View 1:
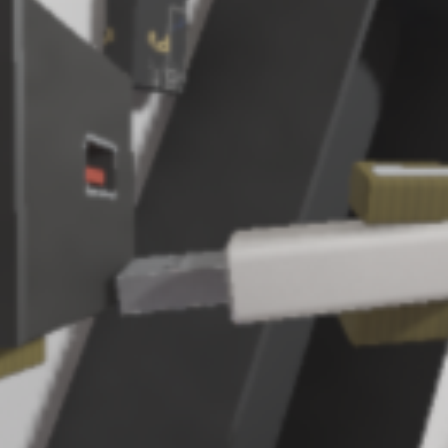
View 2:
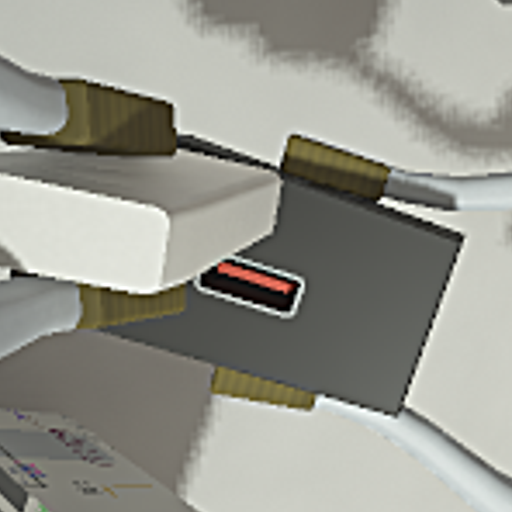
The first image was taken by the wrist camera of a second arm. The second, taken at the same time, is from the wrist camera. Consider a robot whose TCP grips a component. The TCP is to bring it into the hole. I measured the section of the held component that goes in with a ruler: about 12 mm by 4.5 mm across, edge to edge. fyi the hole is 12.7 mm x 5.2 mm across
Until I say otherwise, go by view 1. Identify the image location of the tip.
(127, 285)

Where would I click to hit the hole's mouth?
(101, 167)

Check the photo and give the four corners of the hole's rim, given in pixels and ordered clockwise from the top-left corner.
(86, 137), (114, 149), (114, 193), (86, 188)

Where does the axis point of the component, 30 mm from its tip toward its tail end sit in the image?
(379, 259)

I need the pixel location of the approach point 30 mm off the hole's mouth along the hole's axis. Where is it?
(375, 174)

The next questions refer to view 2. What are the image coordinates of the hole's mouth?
(250, 283)

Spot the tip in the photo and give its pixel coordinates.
(230, 178)

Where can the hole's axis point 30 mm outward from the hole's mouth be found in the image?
(176, 317)

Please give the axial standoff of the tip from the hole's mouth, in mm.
1 mm

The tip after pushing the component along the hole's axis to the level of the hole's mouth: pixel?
(233, 178)

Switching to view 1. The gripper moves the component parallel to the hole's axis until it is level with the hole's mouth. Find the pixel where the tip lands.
(115, 285)

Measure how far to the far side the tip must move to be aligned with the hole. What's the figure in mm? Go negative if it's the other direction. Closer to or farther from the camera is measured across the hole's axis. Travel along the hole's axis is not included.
-7

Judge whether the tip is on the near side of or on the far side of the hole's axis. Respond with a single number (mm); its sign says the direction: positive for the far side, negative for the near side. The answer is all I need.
7

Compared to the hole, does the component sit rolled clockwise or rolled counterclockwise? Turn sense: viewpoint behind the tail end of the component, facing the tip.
Counterclockwise

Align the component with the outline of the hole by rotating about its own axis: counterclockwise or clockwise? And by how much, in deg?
Clockwise, 7°

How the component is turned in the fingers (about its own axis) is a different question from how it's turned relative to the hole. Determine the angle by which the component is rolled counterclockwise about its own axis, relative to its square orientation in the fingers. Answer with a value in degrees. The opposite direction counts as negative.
-14

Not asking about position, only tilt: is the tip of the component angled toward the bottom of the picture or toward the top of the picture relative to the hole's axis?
Down

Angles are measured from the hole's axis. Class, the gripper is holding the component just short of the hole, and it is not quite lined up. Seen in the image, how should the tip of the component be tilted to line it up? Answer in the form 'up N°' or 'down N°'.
up 6°

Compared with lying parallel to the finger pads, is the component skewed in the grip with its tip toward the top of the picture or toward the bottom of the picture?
Down
